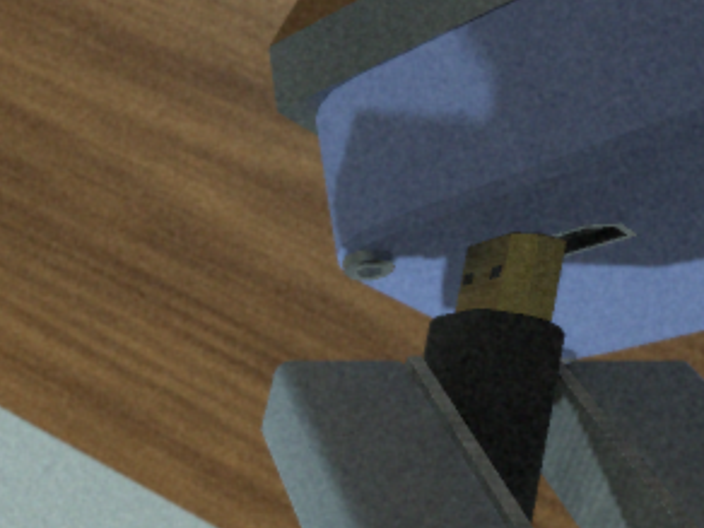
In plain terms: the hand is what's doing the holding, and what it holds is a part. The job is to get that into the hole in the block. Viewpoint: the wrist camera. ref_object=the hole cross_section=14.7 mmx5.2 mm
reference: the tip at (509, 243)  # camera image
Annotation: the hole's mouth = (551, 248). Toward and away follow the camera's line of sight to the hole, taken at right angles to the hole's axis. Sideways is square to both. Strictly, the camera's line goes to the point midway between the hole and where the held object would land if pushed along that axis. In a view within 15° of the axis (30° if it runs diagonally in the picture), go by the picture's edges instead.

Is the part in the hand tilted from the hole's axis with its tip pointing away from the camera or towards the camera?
towards

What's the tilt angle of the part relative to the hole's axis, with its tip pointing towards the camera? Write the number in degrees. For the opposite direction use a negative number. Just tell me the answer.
9

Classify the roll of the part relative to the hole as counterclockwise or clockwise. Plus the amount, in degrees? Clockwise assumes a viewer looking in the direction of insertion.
counterclockwise, 37°

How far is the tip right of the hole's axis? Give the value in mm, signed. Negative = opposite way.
-3.9

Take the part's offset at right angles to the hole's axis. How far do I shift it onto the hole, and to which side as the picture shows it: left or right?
3.9 mm to the right

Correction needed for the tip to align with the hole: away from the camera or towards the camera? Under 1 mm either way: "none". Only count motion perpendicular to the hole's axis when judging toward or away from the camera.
away

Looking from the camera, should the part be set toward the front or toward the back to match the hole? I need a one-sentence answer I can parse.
It should be set toward the back.

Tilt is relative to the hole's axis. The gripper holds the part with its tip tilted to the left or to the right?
The tip is tilted to the right.
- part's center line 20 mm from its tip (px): (476, 422)
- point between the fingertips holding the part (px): (467, 393)
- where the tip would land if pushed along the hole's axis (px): (499, 200)
